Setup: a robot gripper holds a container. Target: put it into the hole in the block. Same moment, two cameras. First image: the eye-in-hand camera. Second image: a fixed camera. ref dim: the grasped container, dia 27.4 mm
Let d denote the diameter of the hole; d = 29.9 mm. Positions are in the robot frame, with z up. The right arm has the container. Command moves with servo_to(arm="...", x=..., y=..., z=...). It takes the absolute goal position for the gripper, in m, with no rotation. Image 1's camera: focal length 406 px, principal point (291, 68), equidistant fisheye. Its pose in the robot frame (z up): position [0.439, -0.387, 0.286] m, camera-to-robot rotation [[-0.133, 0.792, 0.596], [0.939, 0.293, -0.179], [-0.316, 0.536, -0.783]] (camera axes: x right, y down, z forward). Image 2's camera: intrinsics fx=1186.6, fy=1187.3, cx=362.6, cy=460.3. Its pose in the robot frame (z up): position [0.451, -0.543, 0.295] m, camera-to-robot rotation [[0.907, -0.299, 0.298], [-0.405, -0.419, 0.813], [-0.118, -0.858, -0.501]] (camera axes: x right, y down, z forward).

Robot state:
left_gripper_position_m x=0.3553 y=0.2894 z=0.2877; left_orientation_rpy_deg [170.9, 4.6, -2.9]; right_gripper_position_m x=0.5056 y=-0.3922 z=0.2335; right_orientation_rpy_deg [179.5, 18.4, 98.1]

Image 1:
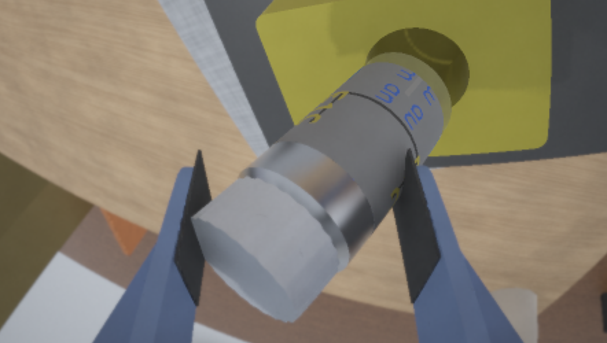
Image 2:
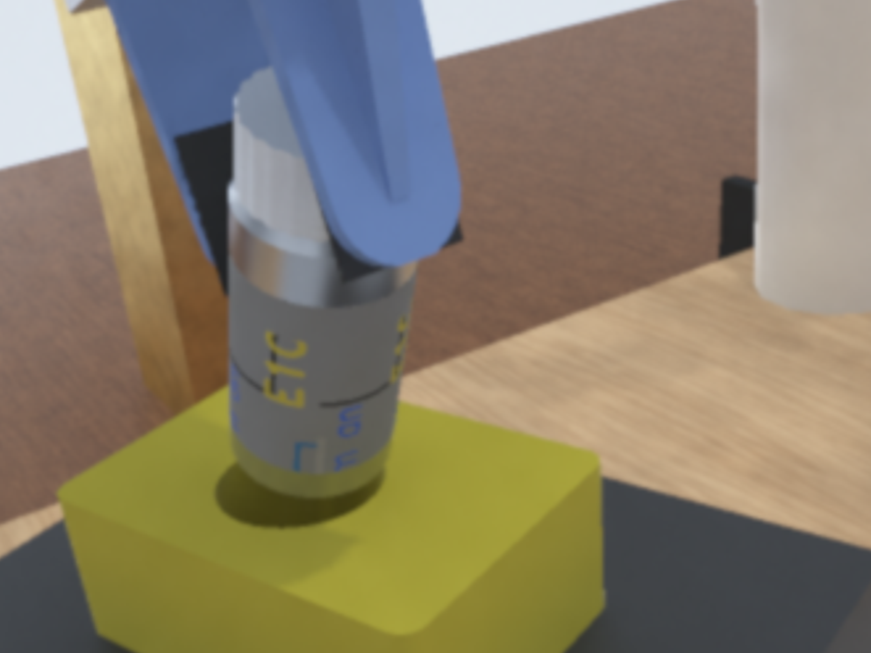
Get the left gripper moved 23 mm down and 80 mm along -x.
servo_to(arm="left", x=0.2753, y=0.2894, z=0.2647)
